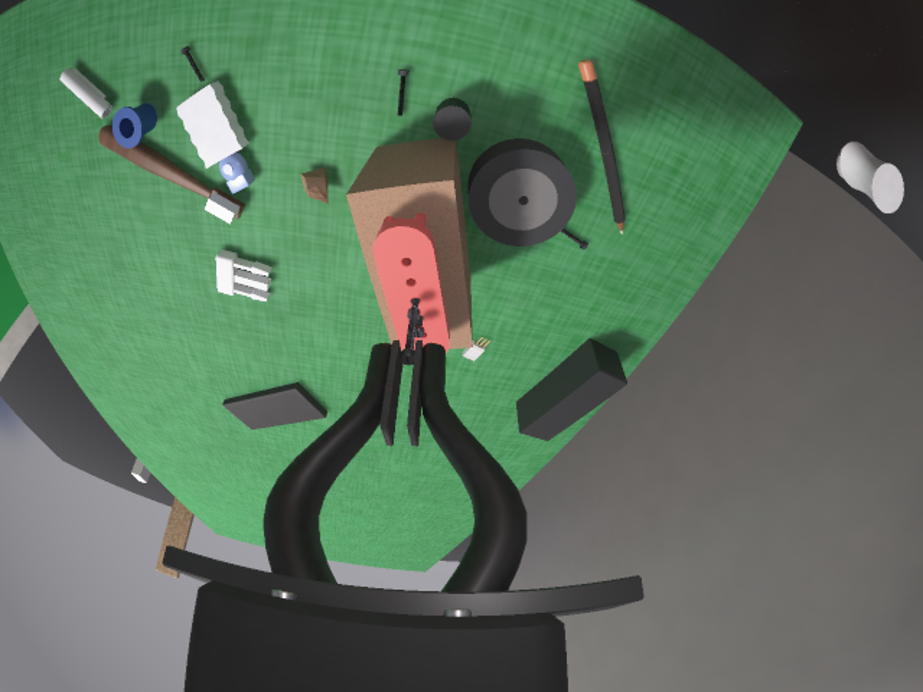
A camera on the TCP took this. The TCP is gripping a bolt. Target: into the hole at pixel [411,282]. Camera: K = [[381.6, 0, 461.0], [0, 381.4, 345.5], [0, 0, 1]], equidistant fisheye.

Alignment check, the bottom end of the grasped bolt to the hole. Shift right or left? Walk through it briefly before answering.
Tip at (414, 308), hole at (411, 282)
Gap along the axis ≈ 20.2 mm
Pushed straight in, it lands at (419, 276)
Its miss has a component of 6.8 px right
Scale that way ≈ 2.37 px/mm
Offset = 6.8 / 2.37 = 2.9 mm
So: Left
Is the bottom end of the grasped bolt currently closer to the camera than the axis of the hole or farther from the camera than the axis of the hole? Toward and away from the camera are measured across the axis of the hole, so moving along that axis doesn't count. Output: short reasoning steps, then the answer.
Tip at (414, 308), hole at (411, 282)
Gap along the axis ≈ 20.2 mm
Pushed straight in, it lands at (419, 276)
Its miss has a component of 7.3 px closer to the camera
Scale that way ≈ 1.88 px/mm
Offset = 7.3 / 1.88 = 3.9 mm
So: Closer
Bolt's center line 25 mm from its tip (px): (408, 358)
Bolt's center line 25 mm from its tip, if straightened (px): (408, 357)
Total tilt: 0°
